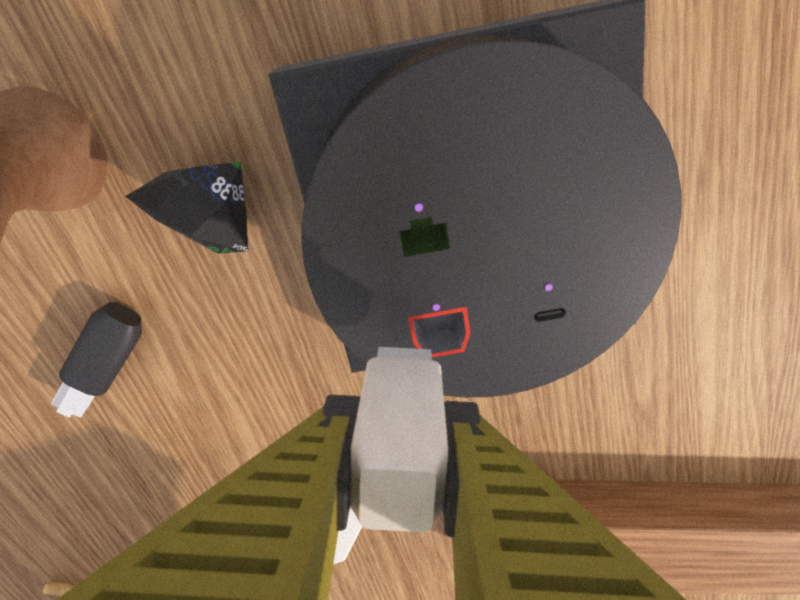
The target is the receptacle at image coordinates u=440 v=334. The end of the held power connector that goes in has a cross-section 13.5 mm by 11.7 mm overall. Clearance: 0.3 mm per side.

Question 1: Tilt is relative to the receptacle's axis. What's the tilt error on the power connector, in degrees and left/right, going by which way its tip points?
3° right

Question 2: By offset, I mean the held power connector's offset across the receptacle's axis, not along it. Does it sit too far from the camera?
Yes.

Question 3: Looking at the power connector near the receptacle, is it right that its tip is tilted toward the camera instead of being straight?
No

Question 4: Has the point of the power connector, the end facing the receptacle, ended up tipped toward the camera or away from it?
Away from it

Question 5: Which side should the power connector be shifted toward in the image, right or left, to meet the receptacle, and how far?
Right, 11.2 mm

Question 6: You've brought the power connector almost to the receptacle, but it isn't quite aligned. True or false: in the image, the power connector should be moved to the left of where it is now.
False

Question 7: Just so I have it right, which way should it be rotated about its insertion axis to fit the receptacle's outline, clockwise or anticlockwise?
Anticlockwise

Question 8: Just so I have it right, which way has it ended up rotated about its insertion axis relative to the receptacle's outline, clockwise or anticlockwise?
Clockwise
